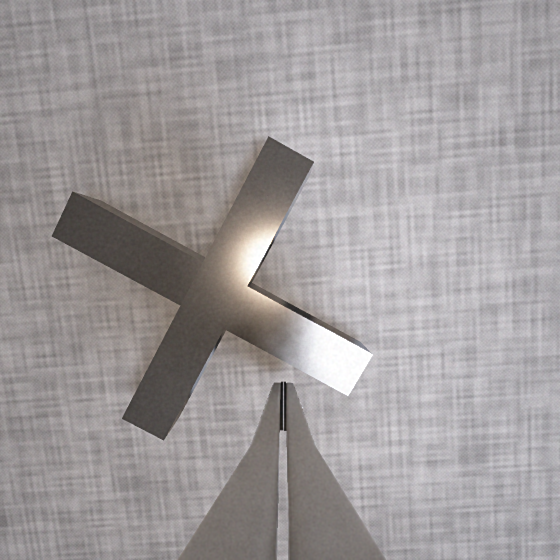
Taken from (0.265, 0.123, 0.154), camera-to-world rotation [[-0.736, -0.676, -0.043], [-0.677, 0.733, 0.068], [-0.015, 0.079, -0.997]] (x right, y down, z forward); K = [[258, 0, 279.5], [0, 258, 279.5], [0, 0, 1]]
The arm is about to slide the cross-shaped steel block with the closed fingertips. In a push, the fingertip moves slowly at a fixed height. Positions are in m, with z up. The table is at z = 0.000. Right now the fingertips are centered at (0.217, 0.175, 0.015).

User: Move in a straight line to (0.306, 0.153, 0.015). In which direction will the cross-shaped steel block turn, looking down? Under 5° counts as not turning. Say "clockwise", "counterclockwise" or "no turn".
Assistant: no turn

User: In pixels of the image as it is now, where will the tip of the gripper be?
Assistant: (189, 249)

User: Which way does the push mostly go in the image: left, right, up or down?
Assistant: up

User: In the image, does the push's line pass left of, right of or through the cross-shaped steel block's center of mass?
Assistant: Through it
